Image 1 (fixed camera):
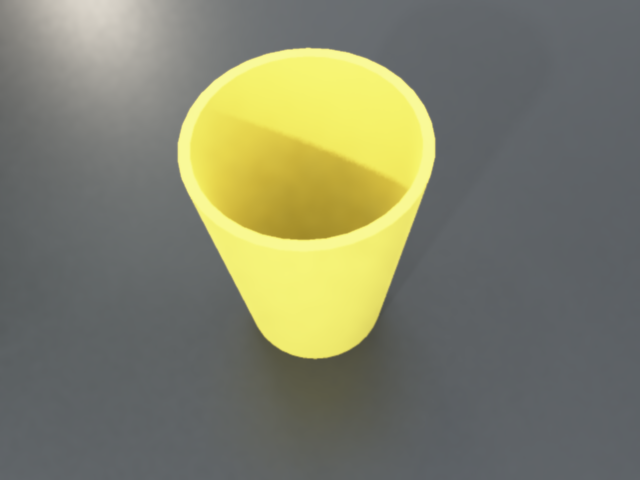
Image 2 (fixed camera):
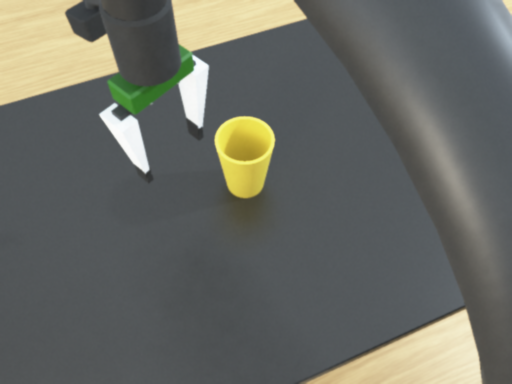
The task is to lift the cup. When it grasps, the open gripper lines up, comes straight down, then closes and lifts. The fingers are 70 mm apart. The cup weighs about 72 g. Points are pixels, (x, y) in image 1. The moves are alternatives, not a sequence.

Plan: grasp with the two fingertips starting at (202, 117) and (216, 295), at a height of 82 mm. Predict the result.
It slips out as the fingers close.

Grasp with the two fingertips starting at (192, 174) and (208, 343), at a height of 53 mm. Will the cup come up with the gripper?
No.

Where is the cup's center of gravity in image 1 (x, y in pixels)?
(312, 235)

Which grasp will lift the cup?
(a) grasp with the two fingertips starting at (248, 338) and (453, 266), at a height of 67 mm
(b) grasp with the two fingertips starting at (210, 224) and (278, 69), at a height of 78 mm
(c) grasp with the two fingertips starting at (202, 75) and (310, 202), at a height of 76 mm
(c)

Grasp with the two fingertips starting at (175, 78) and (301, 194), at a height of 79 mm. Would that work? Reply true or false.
true

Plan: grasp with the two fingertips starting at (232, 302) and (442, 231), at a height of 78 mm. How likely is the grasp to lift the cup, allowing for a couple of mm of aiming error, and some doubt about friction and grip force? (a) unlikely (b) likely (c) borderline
c

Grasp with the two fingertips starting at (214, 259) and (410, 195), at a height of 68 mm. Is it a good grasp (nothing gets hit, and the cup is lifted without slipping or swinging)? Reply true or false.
false
